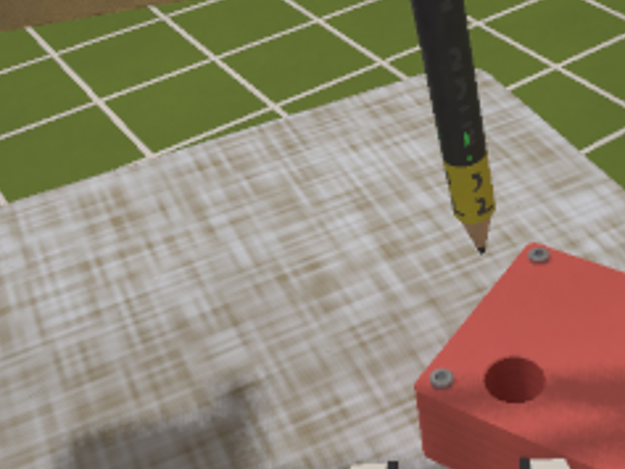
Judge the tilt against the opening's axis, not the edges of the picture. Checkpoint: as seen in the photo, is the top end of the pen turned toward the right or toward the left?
left
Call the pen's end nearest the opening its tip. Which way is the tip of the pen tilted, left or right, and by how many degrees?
Right, 6 degrees
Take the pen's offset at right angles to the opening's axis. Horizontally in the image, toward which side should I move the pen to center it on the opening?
The right.
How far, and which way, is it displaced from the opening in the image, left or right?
6.5 mm left
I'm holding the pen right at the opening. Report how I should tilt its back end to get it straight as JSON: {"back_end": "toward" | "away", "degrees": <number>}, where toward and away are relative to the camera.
{"back_end": "away", "degrees": 3}
